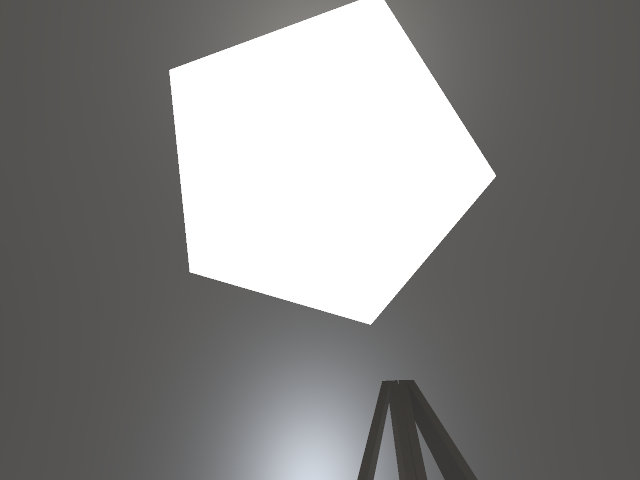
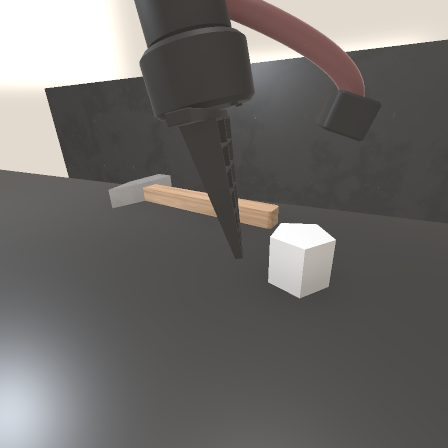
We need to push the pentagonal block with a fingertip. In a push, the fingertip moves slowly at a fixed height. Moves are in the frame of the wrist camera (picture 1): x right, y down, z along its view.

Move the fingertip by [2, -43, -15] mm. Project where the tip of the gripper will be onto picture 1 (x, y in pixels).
[421, 178]

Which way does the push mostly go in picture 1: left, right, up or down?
up

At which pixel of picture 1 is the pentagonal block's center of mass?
[322, 153]

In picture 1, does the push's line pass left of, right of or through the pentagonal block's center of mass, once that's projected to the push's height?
Right of it

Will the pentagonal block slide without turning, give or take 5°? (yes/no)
no
